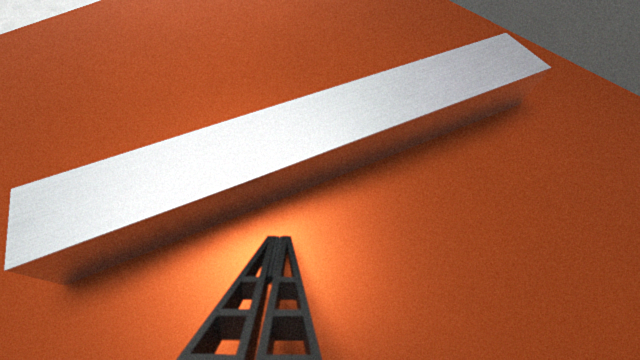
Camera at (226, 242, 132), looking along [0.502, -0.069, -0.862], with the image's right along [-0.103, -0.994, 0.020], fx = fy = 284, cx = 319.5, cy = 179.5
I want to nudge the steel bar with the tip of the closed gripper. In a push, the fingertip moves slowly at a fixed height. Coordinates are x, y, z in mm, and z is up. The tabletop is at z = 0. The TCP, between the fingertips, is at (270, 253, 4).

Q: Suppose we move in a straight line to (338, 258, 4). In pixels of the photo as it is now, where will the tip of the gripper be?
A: (267, 128)

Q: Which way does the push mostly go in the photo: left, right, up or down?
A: up

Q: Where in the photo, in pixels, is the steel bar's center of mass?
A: (324, 136)

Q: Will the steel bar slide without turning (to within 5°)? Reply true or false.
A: false
